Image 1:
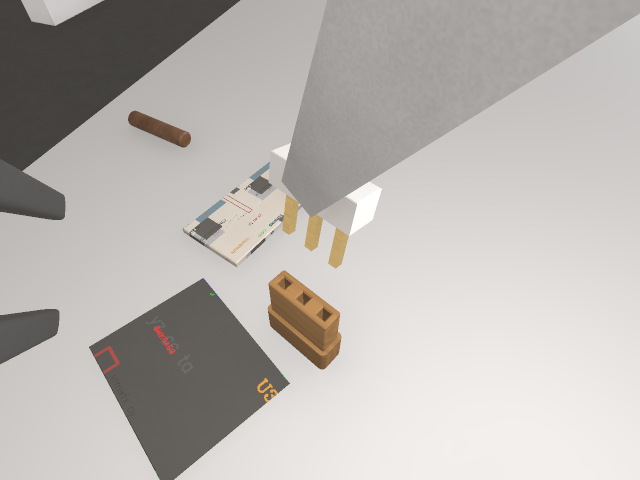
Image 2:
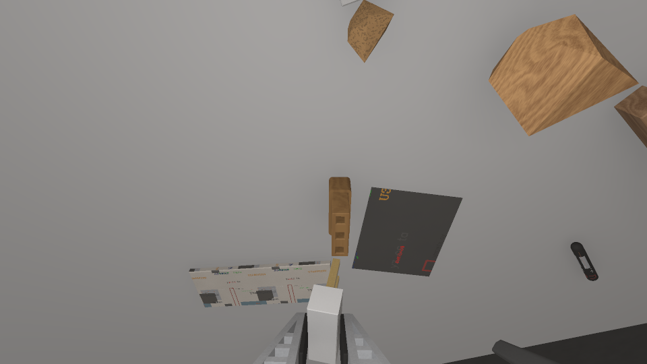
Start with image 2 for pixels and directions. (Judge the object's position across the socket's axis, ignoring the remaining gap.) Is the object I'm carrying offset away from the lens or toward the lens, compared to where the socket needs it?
It's offset toward the lens.

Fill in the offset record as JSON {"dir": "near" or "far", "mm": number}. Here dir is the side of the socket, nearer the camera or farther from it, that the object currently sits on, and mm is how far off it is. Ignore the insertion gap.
{"dir": "near", "mm": 1.4}

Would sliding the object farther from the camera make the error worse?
No

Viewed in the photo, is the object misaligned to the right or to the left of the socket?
Left

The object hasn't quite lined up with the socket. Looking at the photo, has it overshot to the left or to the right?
It has overshot to the left.

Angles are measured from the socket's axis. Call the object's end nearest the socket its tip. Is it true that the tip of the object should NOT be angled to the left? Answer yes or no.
no

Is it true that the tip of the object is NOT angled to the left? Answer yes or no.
yes
